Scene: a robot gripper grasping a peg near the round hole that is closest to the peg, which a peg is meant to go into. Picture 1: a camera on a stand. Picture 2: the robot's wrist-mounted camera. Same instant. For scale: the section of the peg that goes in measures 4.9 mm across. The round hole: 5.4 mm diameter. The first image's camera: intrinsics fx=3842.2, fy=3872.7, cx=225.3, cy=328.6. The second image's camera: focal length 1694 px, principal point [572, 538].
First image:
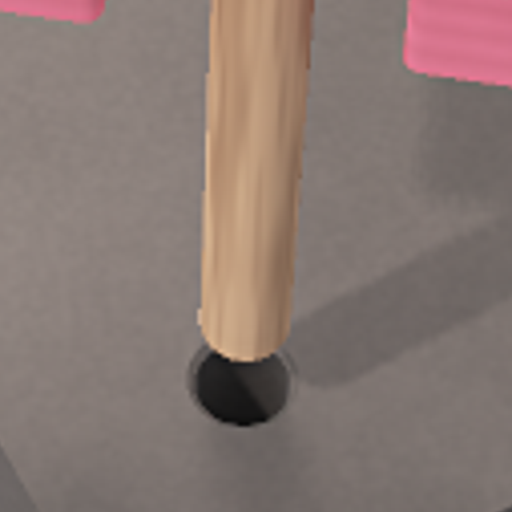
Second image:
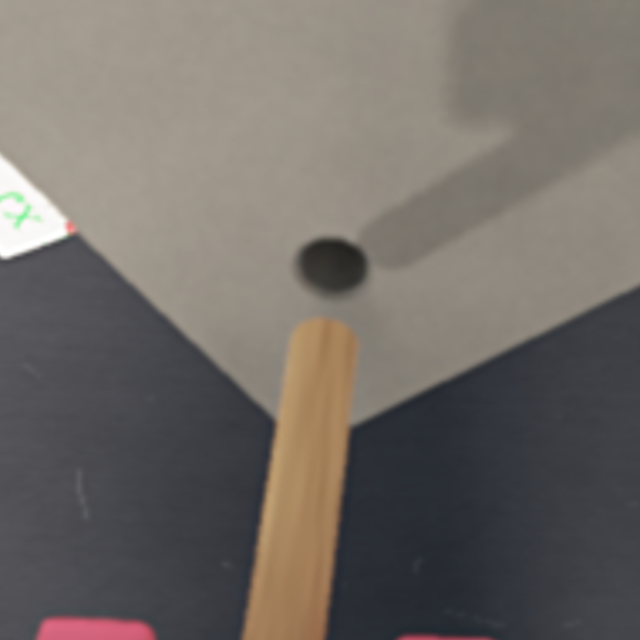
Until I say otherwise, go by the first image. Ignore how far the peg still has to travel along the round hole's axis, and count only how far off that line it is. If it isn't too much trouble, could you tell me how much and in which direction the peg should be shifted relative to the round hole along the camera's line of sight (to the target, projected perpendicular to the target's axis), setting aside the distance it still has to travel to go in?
0.8 mm away from the camera

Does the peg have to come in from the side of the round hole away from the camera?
No
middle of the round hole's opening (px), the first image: [243, 380]
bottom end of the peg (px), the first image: [245, 321]
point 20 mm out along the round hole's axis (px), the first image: [255, 183]
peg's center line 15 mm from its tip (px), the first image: [253, 170]
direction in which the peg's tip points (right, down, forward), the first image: [-0.02, 0.51, 0.86]
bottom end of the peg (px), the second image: [324, 343]
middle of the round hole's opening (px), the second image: [333, 268]
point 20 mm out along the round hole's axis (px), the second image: [308, 452]
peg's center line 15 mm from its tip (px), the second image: [304, 491]
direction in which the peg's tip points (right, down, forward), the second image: [0.00, -0.75, 0.66]
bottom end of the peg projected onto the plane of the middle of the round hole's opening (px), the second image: [333, 277]
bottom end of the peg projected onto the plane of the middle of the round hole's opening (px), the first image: [240, 393]
